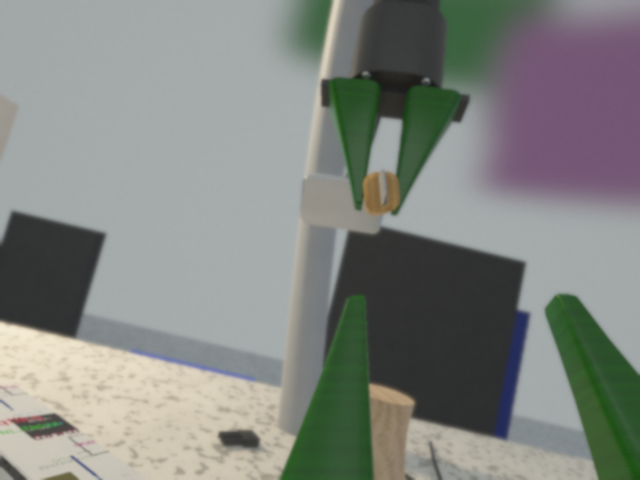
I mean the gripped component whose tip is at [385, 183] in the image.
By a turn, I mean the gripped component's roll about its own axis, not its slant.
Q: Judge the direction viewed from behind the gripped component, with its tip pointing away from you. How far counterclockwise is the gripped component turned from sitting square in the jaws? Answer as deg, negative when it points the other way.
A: -13
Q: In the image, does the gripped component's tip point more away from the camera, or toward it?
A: Toward
